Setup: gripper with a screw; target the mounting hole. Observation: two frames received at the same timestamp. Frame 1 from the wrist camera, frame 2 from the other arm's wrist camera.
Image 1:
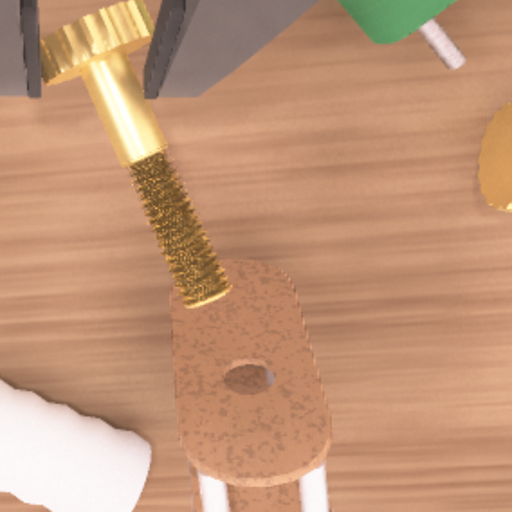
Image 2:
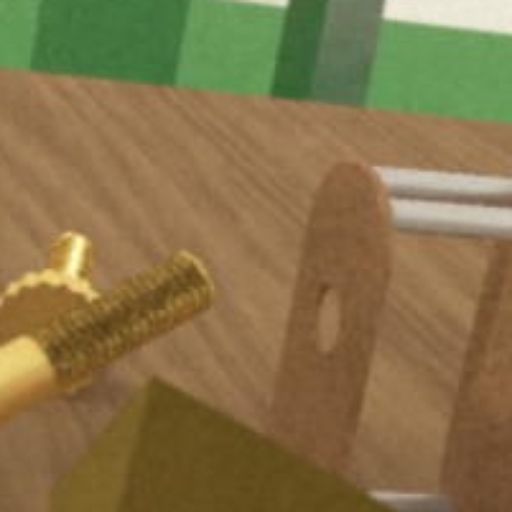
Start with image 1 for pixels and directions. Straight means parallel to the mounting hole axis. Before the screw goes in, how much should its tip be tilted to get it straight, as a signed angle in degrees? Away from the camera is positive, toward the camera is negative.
+25.3°

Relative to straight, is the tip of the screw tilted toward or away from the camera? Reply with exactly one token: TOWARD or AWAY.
TOWARD

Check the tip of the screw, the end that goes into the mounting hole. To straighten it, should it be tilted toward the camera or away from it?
Away from it

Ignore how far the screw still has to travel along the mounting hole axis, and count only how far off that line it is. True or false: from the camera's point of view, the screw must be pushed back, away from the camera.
True

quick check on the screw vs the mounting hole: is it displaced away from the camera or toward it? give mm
toward the camera, 7.2 mm

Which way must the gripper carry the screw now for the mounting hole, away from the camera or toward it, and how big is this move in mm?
Away from the camera, 7.2 mm.

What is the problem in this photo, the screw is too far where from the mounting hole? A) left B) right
A

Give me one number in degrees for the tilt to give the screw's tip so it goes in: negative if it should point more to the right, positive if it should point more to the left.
+17.5°

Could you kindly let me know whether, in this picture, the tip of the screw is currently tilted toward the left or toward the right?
The tip is tilted toward the right.
